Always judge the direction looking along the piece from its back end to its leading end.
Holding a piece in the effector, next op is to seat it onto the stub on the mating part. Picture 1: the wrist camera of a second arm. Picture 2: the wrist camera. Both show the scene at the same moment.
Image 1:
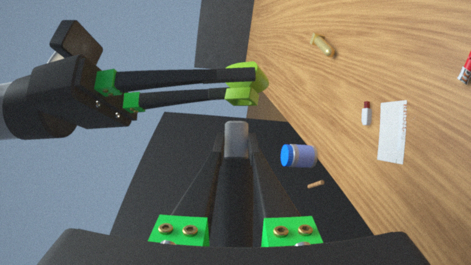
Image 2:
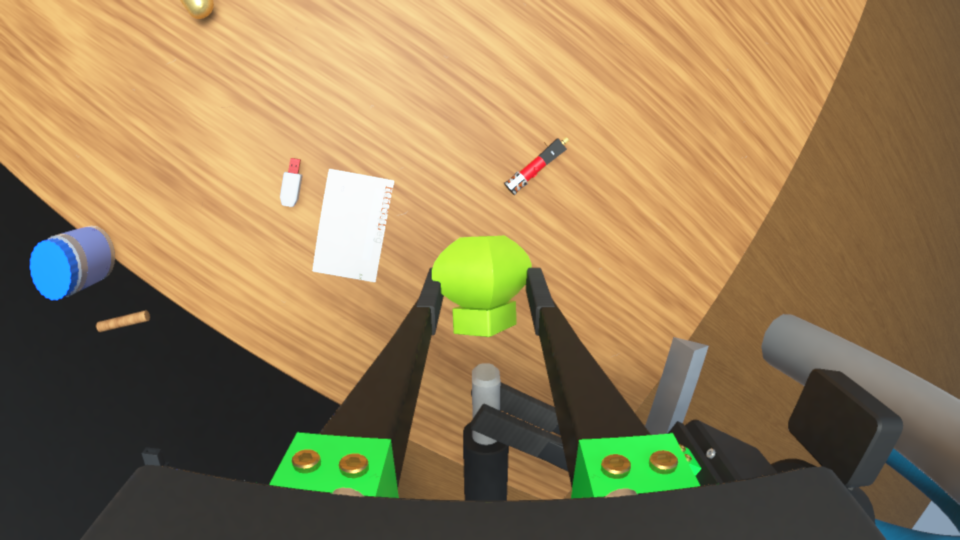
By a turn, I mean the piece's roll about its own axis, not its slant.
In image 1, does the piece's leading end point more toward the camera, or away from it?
Toward

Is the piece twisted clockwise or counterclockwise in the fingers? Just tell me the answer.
Clockwise
